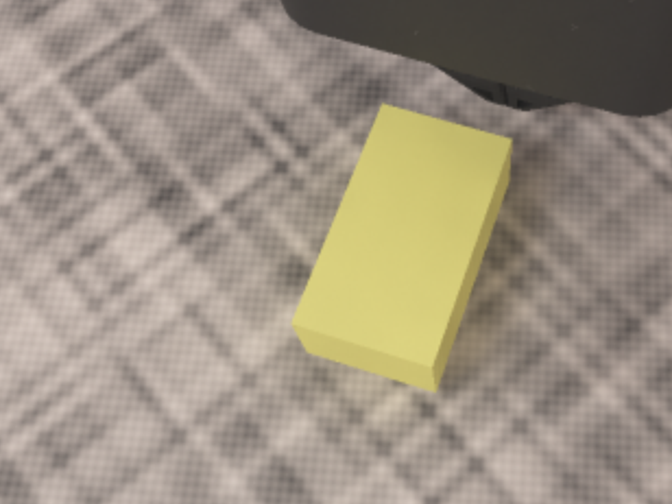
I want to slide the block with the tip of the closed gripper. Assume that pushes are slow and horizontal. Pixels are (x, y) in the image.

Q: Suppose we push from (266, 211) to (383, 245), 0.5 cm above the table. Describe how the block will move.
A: It slides along with almost no turn.
